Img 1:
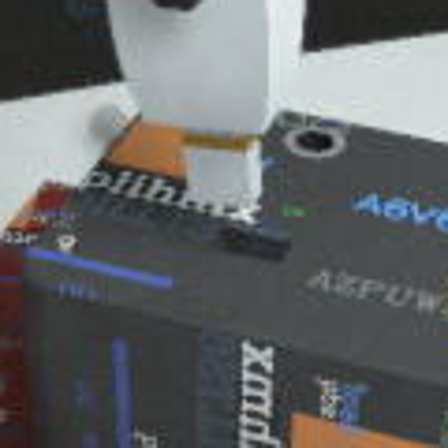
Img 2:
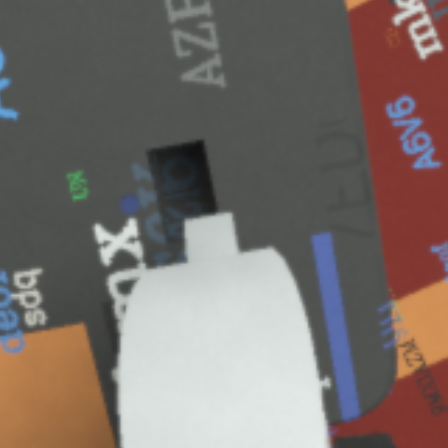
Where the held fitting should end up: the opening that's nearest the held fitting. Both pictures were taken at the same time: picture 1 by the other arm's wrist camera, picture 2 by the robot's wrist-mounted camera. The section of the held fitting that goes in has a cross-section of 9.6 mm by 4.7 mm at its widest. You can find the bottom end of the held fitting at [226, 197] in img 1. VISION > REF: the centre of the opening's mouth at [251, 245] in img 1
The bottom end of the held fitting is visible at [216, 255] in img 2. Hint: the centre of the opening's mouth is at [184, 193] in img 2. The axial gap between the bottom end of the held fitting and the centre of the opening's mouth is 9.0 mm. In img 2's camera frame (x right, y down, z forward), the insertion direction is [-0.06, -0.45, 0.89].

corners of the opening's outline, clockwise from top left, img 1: [224, 226], [292, 242], [280, 264], [210, 248]
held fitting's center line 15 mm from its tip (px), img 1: [217, 106]
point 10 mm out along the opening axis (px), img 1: [253, 189]
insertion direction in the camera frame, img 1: [-0.03, 0.79, 0.61]
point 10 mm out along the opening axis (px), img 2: [188, 232]
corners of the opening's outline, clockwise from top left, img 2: [145, 150], [203, 139], [222, 235], [166, 245]
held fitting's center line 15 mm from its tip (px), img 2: [225, 341]
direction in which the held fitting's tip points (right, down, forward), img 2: [-0.07, -0.55, 0.83]
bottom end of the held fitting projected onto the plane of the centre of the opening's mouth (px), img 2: [211, 218]
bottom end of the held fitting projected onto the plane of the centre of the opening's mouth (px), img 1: [225, 248]
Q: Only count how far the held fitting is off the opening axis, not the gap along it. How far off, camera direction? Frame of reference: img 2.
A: 3 mm too far from the camera.
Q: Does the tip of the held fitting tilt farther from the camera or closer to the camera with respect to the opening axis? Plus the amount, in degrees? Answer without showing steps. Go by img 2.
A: 6° closer
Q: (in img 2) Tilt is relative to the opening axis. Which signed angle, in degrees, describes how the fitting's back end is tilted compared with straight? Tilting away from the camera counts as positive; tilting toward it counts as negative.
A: +6°
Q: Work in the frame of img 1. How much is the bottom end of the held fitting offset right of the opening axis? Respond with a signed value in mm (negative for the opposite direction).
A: -4
